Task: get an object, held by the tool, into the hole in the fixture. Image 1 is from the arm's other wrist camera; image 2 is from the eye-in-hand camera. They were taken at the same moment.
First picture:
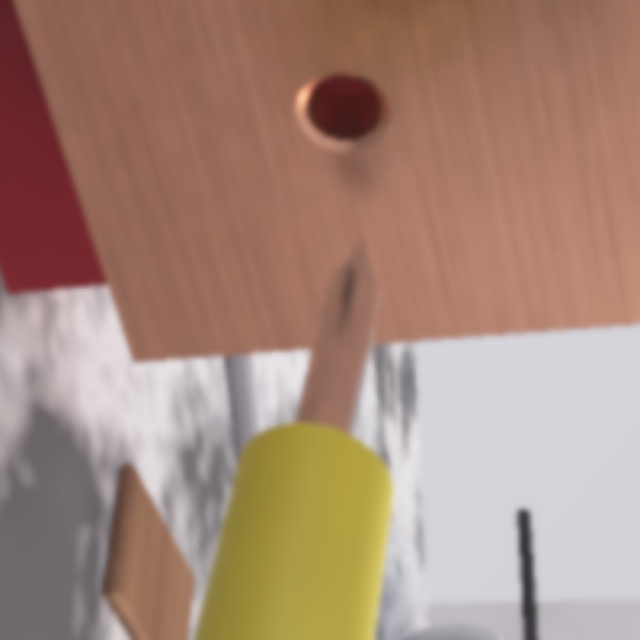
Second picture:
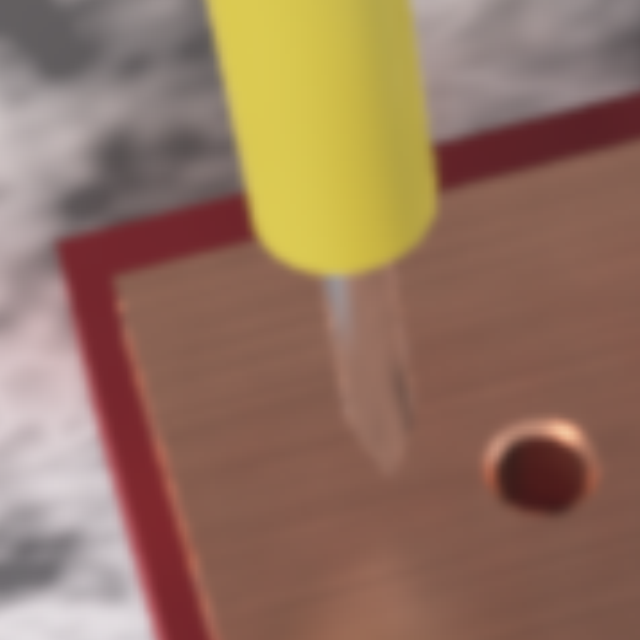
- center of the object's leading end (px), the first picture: (362, 242)
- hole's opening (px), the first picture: (343, 112)
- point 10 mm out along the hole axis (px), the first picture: (330, 188)
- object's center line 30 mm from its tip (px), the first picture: (297, 571)
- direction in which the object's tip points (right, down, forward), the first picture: [0.29, -0.50, 0.81]
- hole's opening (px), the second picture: (541, 468)
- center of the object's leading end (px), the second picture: (391, 473)
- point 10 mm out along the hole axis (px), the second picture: (542, 367)
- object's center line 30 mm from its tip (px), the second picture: (328, 108)
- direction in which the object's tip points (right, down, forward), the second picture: [0.13, 0.69, 0.71]
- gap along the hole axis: 3.4 mm
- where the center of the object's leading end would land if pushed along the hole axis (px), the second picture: (393, 505)
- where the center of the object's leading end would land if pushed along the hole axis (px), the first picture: (365, 216)
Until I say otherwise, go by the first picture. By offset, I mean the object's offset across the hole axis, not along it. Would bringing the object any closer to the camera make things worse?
No
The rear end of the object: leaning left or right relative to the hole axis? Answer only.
left
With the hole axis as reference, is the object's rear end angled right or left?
left
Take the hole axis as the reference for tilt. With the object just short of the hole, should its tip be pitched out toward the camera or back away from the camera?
Back away from the camera
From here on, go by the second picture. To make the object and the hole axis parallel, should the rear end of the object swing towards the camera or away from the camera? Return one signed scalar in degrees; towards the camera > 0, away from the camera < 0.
+3
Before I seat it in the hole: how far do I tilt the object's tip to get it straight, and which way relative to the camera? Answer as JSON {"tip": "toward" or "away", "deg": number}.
{"tip": "away", "deg": 3}
